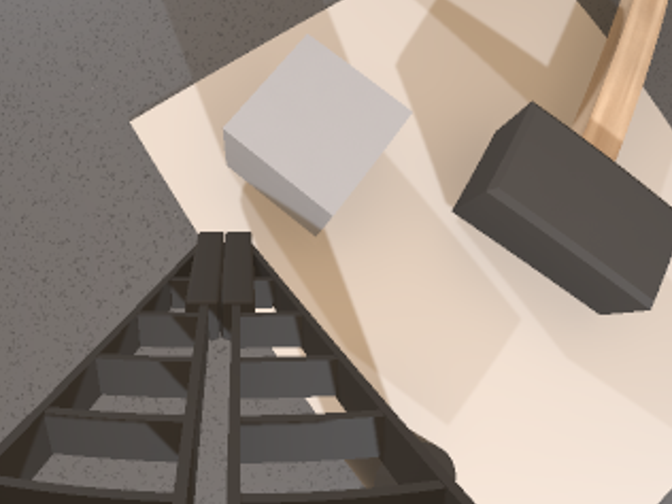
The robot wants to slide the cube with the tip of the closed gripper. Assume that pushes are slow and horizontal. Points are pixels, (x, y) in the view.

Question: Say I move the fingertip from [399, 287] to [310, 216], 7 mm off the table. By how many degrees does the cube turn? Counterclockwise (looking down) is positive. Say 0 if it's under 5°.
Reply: -16
